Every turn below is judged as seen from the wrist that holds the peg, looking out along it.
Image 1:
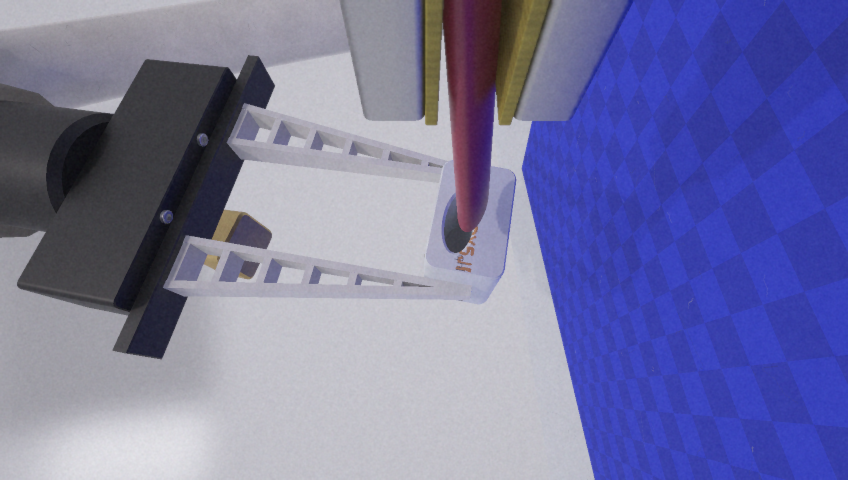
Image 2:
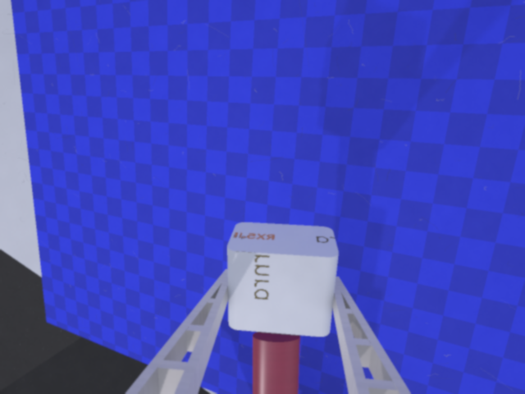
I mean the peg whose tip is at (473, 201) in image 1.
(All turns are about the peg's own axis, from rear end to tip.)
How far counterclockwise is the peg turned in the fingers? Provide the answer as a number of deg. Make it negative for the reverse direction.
-15
